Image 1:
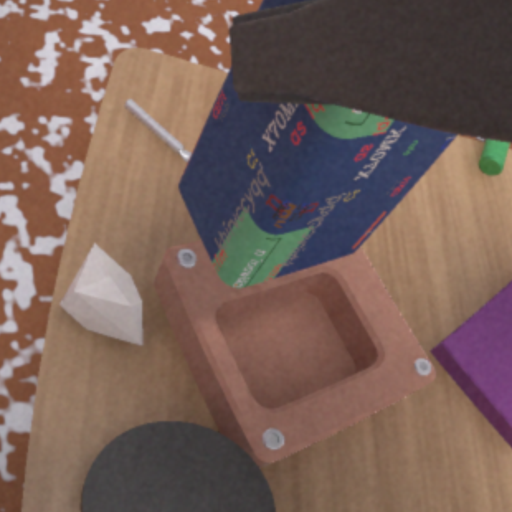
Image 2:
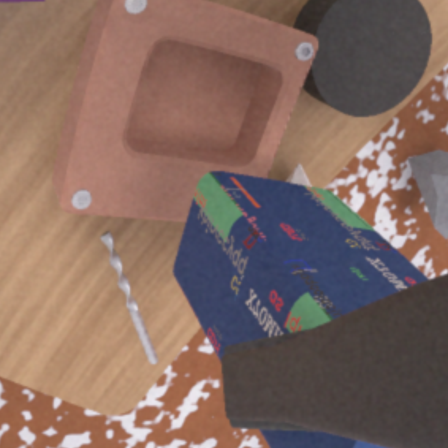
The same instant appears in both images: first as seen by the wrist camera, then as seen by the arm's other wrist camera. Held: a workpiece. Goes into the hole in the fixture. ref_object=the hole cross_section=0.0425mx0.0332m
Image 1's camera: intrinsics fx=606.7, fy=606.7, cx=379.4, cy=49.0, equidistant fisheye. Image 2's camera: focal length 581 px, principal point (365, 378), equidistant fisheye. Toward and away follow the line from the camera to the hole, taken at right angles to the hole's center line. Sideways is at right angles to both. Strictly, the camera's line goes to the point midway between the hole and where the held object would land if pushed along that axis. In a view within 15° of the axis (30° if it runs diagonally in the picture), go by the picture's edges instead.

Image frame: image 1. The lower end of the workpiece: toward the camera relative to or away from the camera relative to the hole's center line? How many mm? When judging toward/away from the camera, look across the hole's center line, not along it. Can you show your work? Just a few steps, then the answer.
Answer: Image 1: tip at (271, 216), hole at (301, 334)
Image 2: tip at (256, 234), hole at (208, 108)
Let g be the gap along the axis, d the offset away from image 1's camera, and s the offset to the right in image 1
s ≈ -25.9 mm
In image 1 it looks 15.3 mm out along the axis: 0.5 g + 0.86 d + 0.13 s = 15.3
In image 2 it looks 30.2 mm out along the axis: 0.45 g - 0.57 d - 0.69 s = 30.2
Solving: g = 31.6 mm, d = 3.3 mm
Answer: Away, 3.3 mm

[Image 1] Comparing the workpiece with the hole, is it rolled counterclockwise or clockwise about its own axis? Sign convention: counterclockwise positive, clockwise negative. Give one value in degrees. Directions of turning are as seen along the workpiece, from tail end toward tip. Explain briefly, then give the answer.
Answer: Across its tip, its midline runs from (244, 166) to (300, 270)
Matched to the hole, that would run from (245, 165) to (300, 271)
So it's rolled about 1° counterclockwise
Answer: 1

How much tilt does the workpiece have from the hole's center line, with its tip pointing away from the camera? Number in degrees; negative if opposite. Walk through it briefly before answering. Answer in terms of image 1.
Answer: If it were straight, the workpiece would be seen about 37° from end-on
It's seen about 40° from end-on
Its tail end leans 40 - 37 = 3° away from the camera, so its tip points toward the camera
Answer: -3

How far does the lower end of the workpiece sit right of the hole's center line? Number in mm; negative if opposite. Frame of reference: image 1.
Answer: -25.9
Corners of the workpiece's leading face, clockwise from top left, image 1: (172, 177), (307, 155), (364, 250), (226, 292)
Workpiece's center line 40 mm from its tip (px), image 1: (340, 111)
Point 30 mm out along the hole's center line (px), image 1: (344, 293)
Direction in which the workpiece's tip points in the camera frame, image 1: [-0.47, 0.71, 0.52]
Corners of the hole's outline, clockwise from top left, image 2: (158, 36), (290, 72), (252, 171), (123, 152)
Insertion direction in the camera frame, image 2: [-0.56, -0.61, 0.56]
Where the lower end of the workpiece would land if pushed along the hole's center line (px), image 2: (212, 188)
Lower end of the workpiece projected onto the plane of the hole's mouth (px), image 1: (235, 270)
